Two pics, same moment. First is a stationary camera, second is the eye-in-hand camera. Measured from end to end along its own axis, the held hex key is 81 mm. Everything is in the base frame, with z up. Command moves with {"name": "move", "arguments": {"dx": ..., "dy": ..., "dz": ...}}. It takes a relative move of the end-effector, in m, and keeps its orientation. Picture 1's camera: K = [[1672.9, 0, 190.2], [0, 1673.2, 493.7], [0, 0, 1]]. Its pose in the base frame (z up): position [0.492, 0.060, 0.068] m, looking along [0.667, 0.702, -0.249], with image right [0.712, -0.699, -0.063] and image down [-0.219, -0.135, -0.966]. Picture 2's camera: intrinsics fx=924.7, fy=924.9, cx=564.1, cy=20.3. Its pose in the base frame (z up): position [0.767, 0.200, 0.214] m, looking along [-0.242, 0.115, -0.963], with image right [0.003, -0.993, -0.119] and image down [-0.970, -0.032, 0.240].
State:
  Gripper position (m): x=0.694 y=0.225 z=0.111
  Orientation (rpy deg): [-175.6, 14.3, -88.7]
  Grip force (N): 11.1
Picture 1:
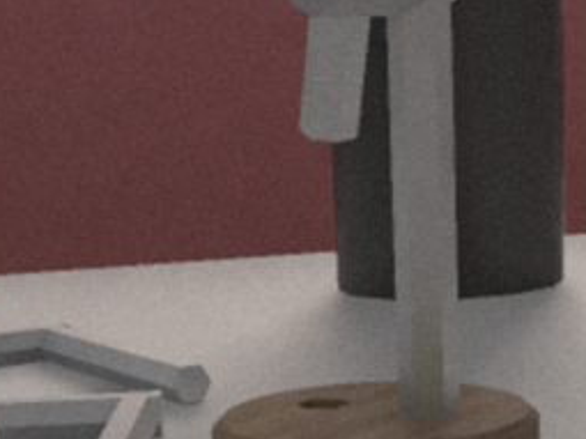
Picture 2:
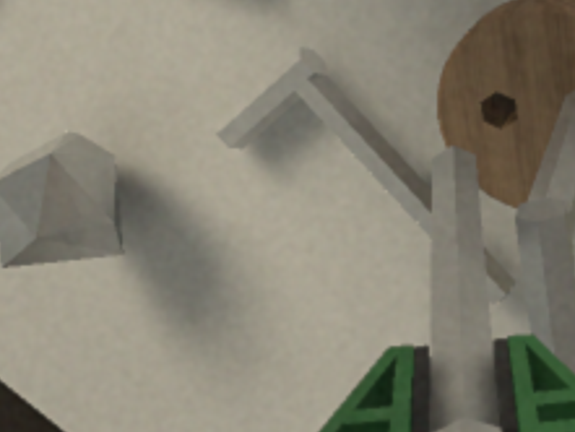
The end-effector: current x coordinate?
0.694 m

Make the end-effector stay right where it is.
{"name": "move", "arguments": {"dx": 0.000, "dy": 0.000, "dz": 0.000}}
